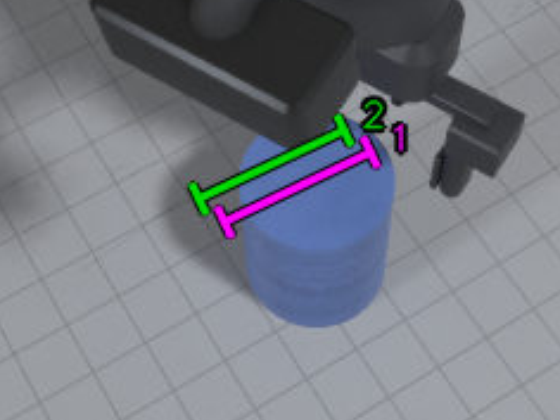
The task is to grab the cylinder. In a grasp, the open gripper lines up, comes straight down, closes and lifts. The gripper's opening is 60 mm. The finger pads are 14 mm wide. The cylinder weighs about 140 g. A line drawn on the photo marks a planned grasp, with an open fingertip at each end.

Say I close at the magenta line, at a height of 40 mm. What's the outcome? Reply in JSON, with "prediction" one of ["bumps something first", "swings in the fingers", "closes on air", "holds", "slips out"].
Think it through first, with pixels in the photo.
Open fingertips: [224, 222] and [370, 152]
Way in: clear.
The fingers overlap it by 29 mm from their tips.
Width at the pads: 50 mm
Once gripped, the pads press on it about 15° from head-on.
Weight: about 140 g
Center of mass: [316, 223], 14 mm horizontally from the middle of where it's gripped
The pads can hold that.
Answer: {"prediction": "holds"}
